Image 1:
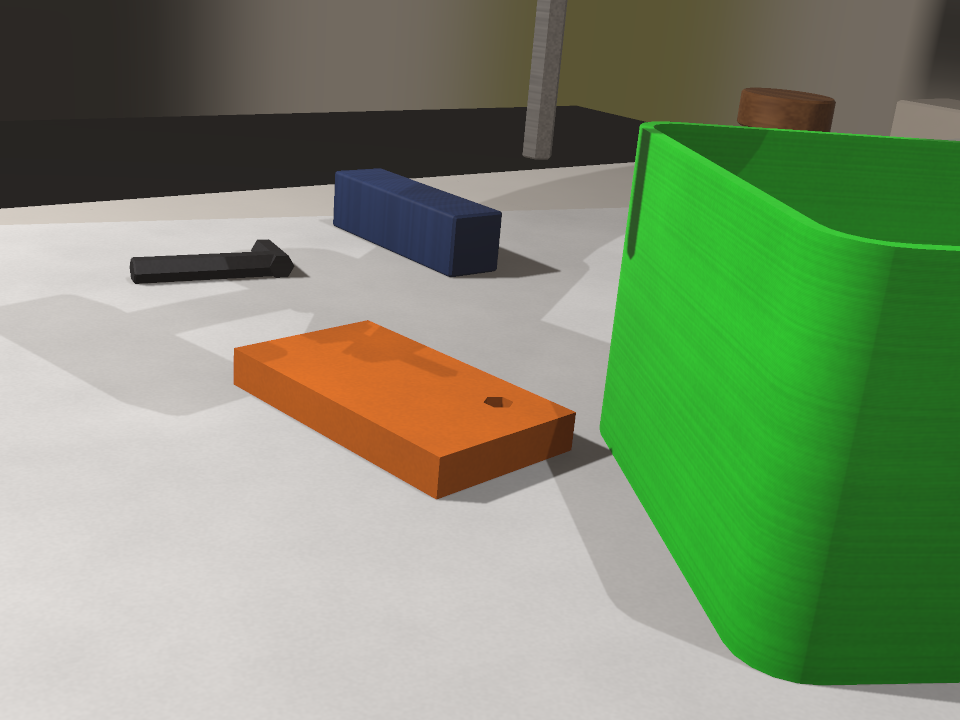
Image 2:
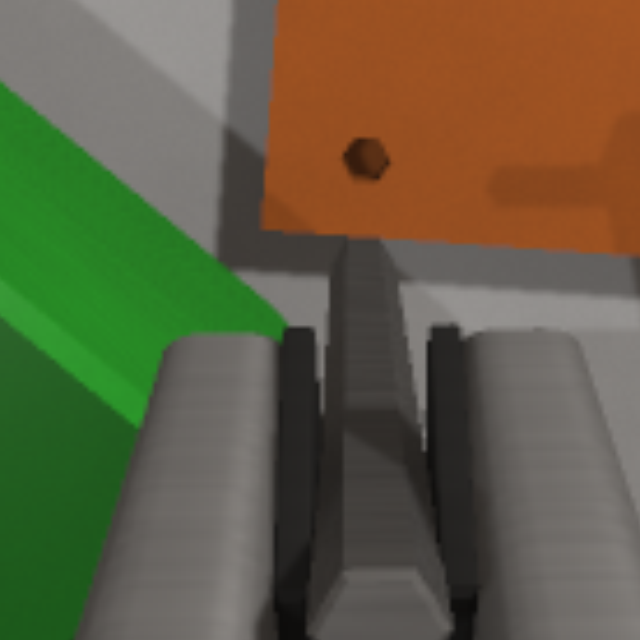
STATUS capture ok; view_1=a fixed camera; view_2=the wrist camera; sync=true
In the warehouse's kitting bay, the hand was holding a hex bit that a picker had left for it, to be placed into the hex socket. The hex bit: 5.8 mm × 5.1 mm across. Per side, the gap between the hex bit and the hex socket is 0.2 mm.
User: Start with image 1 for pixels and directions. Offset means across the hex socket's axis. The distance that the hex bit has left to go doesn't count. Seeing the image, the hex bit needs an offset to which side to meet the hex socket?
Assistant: The left
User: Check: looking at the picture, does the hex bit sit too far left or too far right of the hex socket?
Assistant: Too far right
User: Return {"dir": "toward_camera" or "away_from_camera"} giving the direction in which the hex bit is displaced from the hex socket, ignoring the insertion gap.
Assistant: {"dir": "away_from_camera"}
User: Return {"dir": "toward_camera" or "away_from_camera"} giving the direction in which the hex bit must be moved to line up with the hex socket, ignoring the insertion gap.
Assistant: {"dir": "toward_camera"}
